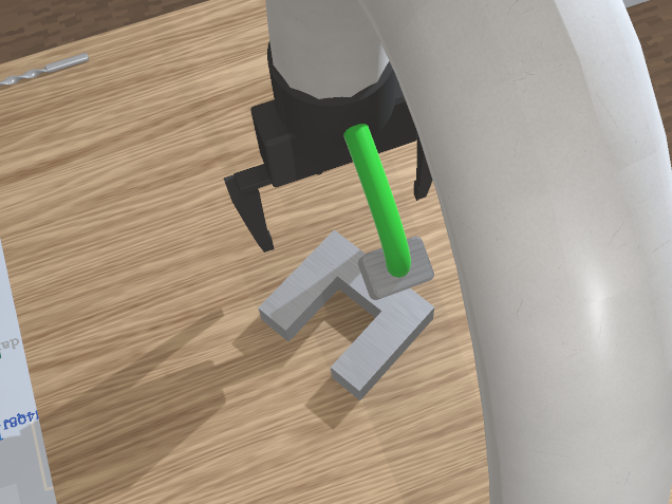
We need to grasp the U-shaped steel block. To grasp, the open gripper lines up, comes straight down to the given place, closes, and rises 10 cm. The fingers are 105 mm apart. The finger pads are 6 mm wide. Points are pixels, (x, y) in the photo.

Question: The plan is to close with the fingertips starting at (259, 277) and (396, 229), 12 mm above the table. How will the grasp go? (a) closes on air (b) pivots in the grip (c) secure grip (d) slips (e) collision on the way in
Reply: d
